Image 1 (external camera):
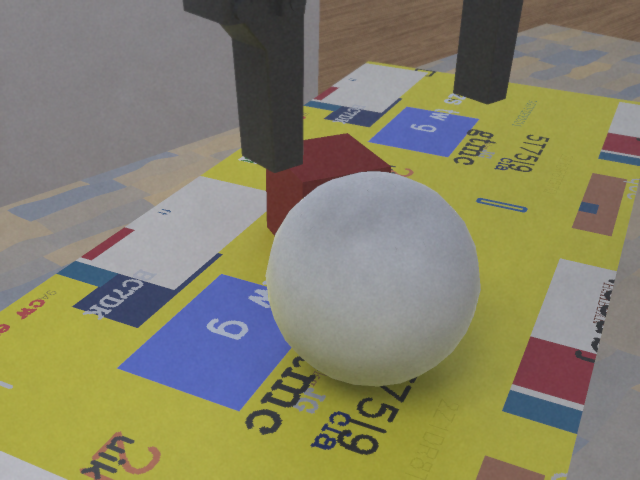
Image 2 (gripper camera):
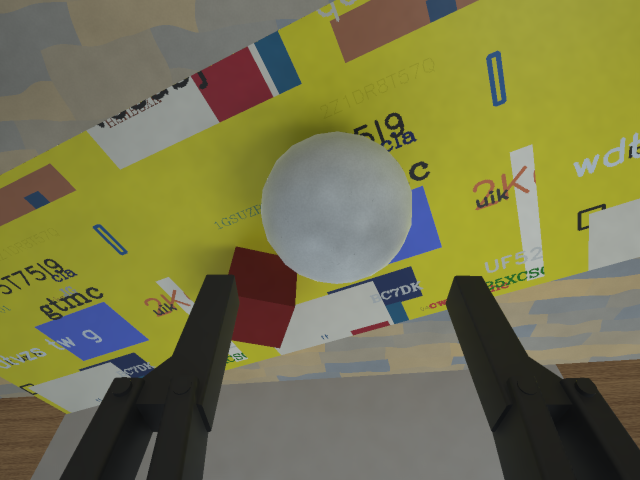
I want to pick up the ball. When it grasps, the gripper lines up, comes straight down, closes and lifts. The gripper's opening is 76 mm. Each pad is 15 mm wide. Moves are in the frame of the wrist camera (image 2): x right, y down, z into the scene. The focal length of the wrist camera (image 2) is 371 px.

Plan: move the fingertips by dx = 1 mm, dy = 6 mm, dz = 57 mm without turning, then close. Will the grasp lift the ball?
No

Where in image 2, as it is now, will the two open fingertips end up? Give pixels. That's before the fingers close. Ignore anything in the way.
[263, 286] and [411, 287]
